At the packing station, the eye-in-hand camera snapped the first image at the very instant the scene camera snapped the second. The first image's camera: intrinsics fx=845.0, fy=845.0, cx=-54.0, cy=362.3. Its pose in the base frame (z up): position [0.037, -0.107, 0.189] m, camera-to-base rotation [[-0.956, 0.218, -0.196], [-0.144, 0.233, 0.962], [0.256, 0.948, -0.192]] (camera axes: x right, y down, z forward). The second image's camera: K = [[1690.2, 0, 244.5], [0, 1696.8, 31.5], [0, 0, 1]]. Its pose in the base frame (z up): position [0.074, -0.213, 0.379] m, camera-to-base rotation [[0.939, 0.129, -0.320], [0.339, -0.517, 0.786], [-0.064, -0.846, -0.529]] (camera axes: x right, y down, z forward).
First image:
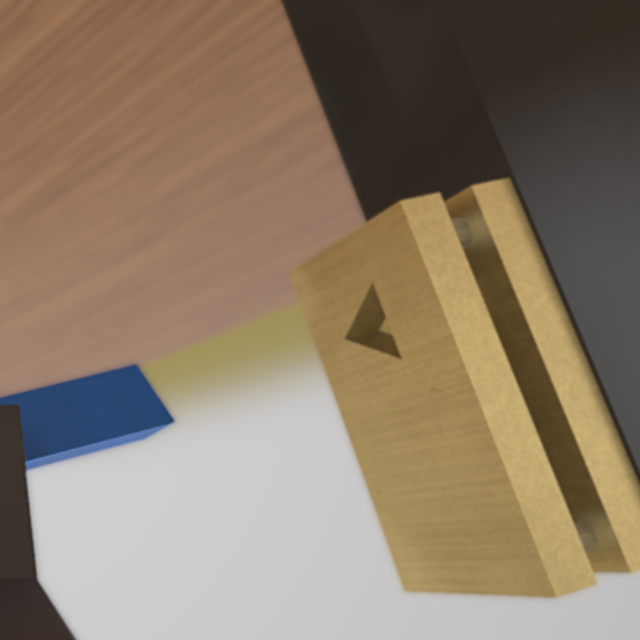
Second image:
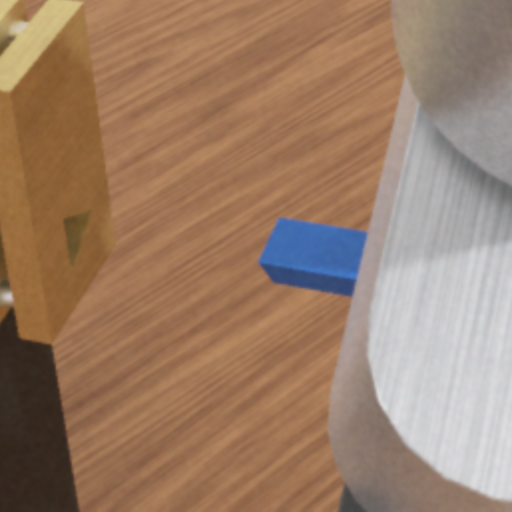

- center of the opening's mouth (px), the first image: x=372, y=326
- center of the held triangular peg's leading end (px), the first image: x=153, y=407
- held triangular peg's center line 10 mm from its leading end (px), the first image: x=91, y=423
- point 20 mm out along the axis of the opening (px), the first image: x=262, y=353
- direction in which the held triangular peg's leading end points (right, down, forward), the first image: [0.96, -0.22, 0.19]
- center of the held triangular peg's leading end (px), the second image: x=269, y=254
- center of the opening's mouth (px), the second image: x=75, y=233
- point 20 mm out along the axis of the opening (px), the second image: x=171, y=251
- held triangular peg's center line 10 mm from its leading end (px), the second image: x=321, y=262
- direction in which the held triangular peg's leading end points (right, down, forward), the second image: [-0.94, -0.12, 0.31]
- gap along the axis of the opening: 40 mm
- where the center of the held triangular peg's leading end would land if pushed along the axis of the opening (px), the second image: x=72, y=218
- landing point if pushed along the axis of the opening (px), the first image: x=382, y=350
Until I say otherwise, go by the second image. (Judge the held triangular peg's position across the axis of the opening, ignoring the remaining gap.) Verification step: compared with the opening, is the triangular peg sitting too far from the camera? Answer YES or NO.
NO
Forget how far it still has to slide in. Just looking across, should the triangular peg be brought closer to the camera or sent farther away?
farther away
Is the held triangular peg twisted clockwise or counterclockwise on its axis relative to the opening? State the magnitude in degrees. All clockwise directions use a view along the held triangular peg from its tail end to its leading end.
33° counterclockwise
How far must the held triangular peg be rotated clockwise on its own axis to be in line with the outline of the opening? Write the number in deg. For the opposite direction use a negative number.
+33
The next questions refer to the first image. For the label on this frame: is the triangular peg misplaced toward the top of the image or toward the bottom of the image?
Bottom
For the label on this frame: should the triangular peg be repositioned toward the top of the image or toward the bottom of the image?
Top
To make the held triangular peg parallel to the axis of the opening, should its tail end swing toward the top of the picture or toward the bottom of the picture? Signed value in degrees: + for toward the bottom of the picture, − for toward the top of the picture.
0
